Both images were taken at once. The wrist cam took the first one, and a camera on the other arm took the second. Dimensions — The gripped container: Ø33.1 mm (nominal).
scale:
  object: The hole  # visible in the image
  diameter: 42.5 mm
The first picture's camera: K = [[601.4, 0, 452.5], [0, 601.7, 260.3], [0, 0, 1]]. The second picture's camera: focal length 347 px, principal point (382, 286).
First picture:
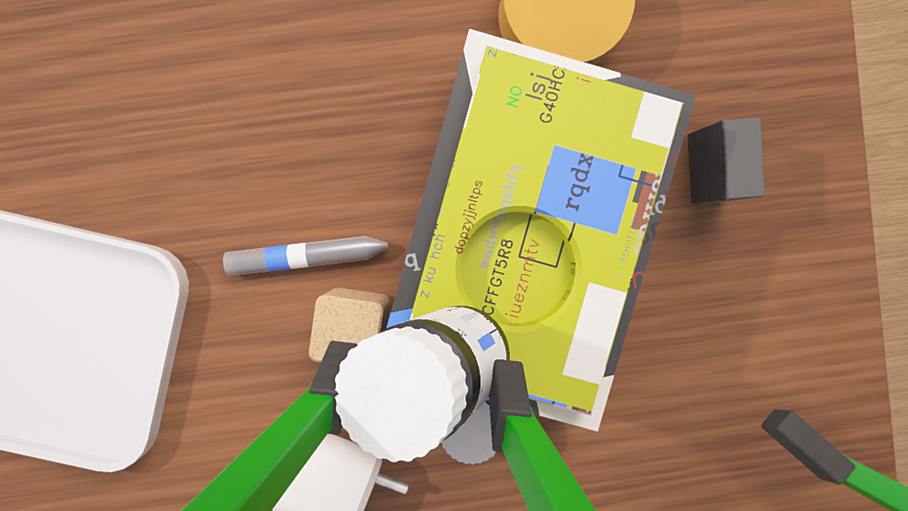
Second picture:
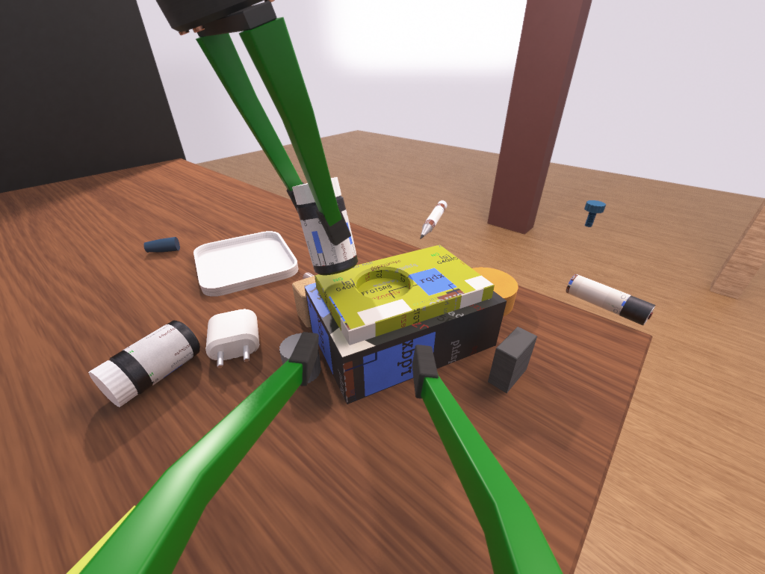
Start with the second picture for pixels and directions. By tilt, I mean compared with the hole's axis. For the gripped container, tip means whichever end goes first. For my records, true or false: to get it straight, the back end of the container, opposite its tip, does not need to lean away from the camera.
True
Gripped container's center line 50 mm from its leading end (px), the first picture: (411, 385)
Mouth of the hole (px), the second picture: (383, 281)
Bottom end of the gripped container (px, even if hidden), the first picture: (463, 353)
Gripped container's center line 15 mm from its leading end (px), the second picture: (332, 248)
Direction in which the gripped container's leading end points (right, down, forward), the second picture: [0.20, 0.92, 0.33]
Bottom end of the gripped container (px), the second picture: (337, 268)
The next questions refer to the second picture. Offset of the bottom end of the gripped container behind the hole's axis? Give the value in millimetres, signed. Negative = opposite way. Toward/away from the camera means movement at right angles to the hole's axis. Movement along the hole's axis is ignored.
0
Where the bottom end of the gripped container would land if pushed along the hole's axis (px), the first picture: (462, 345)
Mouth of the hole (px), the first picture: (518, 269)
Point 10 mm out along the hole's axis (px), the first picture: (522, 271)
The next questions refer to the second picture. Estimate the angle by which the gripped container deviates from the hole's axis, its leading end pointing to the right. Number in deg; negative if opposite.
10
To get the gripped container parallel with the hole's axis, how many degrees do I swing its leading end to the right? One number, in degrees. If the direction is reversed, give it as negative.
-10
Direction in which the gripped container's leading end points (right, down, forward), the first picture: [0.29, -0.03, 0.96]
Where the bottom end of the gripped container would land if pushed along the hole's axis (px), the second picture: (338, 284)
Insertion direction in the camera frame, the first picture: [-0.02, -0.05, 1.00]
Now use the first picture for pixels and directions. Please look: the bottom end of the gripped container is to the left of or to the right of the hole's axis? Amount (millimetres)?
Left, 21 mm
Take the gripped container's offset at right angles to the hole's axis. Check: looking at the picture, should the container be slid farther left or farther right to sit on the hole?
Farther right
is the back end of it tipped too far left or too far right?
left
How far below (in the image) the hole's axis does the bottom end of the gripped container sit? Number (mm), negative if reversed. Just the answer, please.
28
